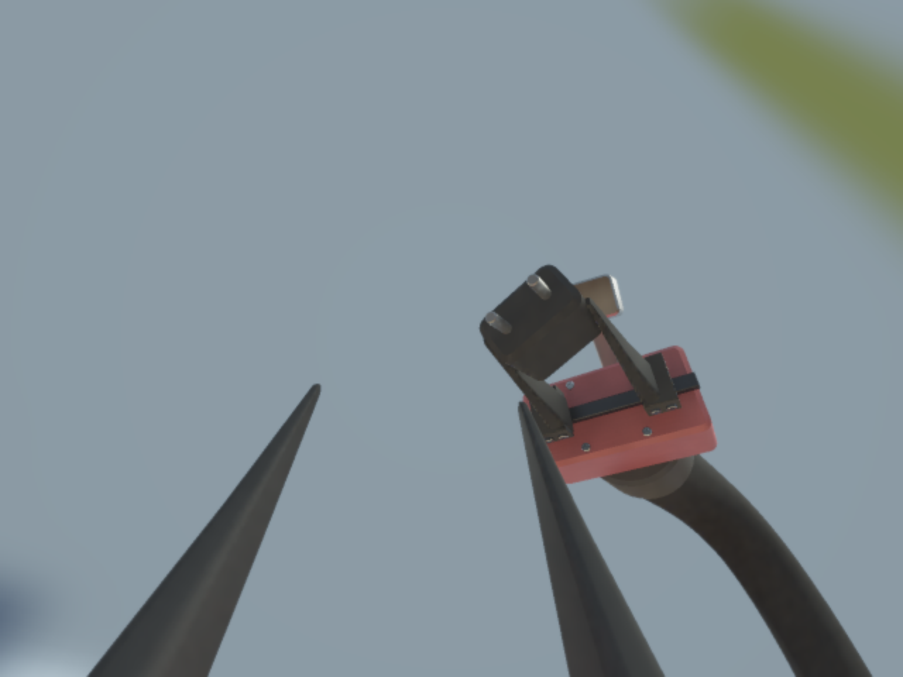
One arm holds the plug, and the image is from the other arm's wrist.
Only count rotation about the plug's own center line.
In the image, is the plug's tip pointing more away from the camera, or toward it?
Toward

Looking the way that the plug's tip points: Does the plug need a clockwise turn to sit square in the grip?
No

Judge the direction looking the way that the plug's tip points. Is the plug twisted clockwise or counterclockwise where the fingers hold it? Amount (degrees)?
Clockwise, 23 degrees

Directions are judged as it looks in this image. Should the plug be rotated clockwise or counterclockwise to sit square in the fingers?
Clockwise
